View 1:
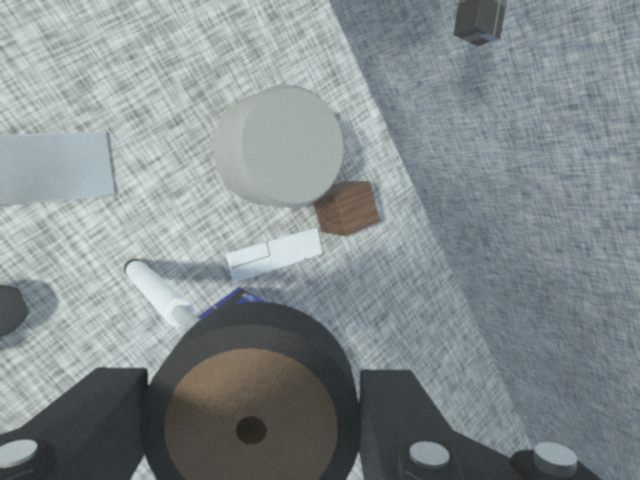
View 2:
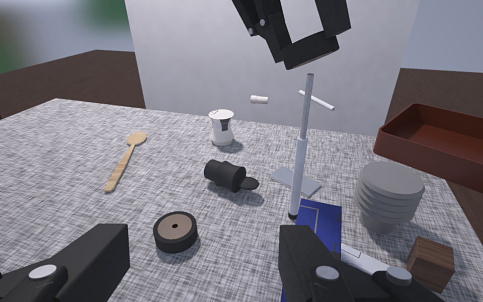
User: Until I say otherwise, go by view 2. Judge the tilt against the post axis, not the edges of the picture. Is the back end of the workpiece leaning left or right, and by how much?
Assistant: Left, 25°
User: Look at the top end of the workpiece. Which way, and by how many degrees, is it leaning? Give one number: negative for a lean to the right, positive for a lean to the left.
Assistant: +25°
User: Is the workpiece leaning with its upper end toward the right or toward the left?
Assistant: Its upper end is leaning toward the left.
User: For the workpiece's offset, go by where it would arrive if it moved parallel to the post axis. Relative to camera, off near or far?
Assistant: Near
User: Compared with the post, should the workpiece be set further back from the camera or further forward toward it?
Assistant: Further back
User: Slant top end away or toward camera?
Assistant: toward
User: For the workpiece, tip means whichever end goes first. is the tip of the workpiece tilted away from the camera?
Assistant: no
